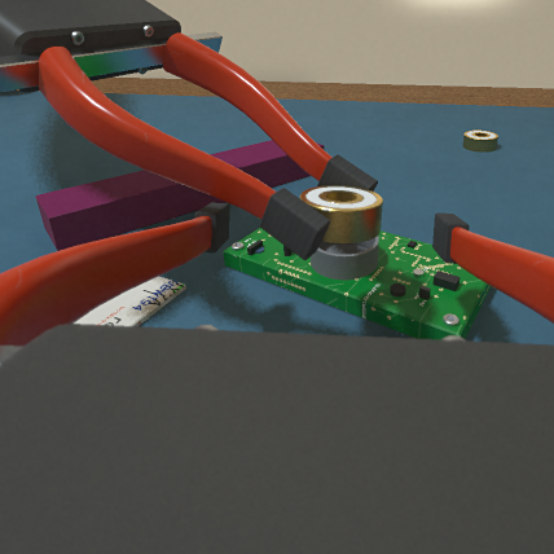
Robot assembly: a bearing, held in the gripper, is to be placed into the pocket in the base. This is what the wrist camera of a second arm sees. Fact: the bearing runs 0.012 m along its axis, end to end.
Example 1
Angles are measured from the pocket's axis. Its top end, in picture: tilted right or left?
right
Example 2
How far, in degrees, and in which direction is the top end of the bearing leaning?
3° to the right
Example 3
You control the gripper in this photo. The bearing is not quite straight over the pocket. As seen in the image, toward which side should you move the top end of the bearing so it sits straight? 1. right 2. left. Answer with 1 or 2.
2
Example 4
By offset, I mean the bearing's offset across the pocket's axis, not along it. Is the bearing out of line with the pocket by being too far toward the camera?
Yes
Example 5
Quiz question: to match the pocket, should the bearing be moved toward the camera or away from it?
Away from it
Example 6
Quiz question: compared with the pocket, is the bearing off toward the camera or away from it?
Toward it
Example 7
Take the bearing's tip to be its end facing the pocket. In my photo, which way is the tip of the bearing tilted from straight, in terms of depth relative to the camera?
Toward the camera
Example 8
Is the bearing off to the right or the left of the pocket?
It's off to the left.
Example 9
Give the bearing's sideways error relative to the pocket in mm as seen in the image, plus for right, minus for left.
-1.9 mm
